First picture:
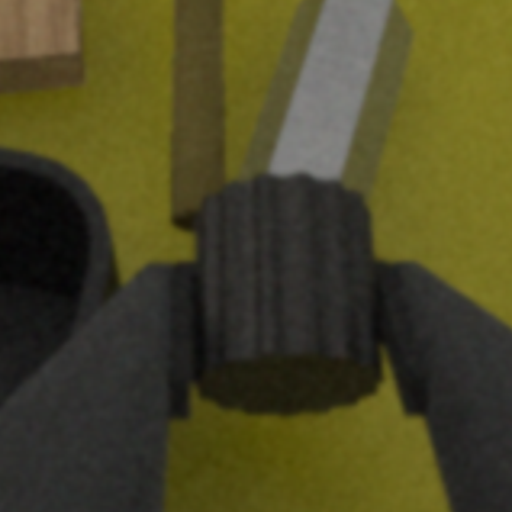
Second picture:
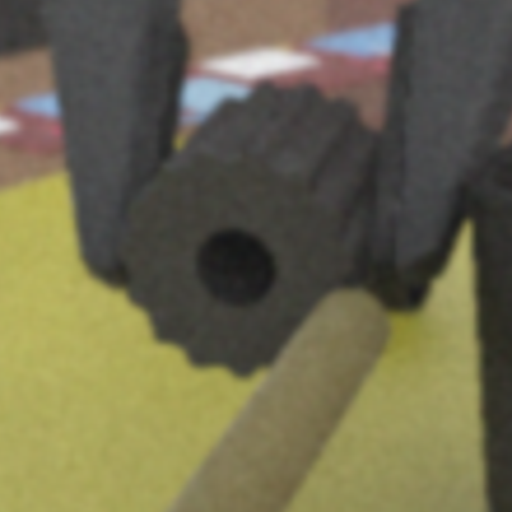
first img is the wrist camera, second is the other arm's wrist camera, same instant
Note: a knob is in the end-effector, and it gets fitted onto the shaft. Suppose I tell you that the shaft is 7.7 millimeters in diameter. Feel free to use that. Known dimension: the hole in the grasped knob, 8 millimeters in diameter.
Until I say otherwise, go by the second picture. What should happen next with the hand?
Swing the knob's tail end 4 degrees toward the bottom of the picture, pivoting on its leading end. Move the knob 1.18 cm to the right and 0.46 cm toward the bottom of the picture. Then push it straight on.
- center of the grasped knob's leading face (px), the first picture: (282, 217)
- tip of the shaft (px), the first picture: (197, 224)
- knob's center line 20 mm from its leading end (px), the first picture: (287, 357)
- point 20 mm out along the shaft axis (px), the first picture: (197, 362)
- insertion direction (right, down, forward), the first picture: [0.00, -0.87, 0.49]
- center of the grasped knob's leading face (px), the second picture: (235, 268)
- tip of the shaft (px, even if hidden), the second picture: (351, 326)
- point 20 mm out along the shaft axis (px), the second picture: (392, 267)
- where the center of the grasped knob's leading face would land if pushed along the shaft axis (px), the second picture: (231, 272)
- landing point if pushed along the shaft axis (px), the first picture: (282, 206)
